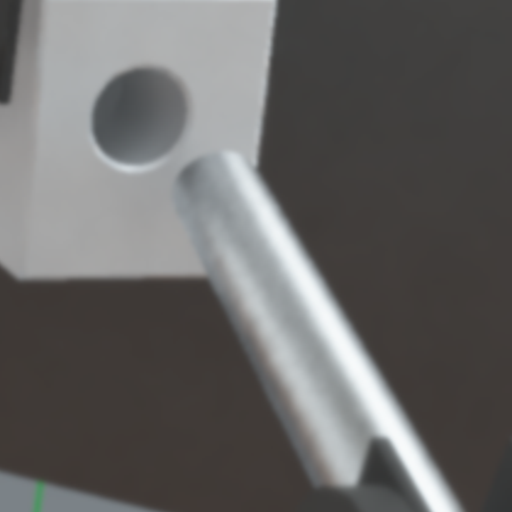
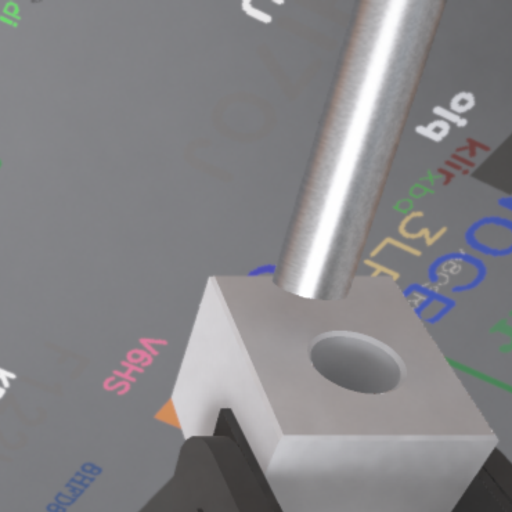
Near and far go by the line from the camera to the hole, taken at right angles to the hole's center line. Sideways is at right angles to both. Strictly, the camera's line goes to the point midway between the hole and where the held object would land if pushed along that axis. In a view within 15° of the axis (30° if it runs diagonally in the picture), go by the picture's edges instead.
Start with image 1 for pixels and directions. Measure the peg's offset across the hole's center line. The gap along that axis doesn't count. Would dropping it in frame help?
No
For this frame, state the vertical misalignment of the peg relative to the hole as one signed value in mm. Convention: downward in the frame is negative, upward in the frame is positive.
-2.4 mm
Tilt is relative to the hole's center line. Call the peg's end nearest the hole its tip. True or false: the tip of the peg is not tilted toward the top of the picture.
False
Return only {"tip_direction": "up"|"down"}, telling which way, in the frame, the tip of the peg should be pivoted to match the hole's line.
{"tip_direction": "down"}
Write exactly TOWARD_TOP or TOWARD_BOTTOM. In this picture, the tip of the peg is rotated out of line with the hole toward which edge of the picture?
TOWARD_TOP
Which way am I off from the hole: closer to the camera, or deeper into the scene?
Deeper into the scene.
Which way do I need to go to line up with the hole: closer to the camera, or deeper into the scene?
Closer to the camera.
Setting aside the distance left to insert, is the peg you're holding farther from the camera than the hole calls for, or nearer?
Farther
